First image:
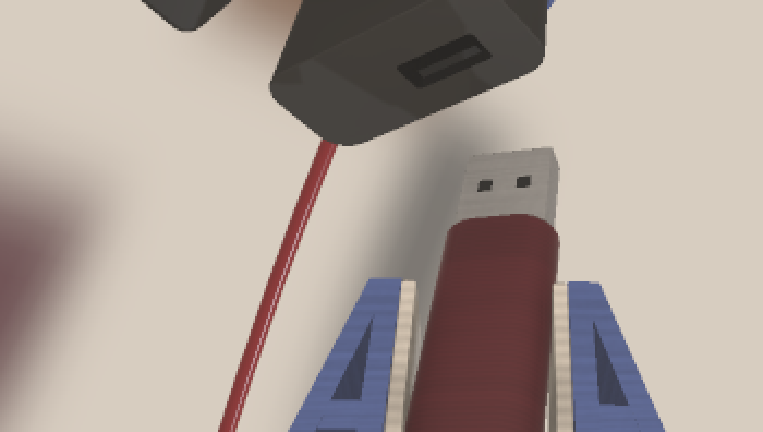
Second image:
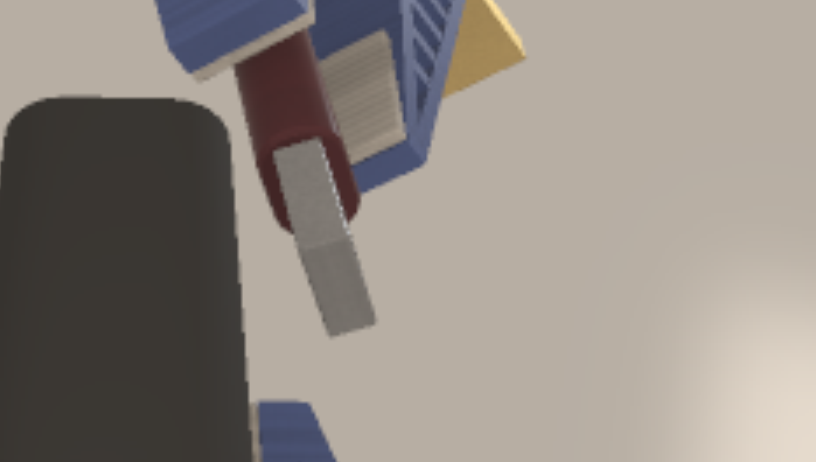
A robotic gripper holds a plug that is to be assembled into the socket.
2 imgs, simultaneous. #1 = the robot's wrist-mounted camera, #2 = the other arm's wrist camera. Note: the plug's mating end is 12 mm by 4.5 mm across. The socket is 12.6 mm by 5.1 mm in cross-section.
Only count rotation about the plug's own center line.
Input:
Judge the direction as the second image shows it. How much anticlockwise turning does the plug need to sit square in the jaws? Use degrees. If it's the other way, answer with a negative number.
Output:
18
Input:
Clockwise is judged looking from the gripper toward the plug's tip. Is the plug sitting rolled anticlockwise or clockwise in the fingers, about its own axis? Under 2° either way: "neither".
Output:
Anticlockwise
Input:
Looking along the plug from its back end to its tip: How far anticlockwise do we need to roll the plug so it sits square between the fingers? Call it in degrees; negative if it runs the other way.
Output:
-18
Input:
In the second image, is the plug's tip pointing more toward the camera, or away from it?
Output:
Toward
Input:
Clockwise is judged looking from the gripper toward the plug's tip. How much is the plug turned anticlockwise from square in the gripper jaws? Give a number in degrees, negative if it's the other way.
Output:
18
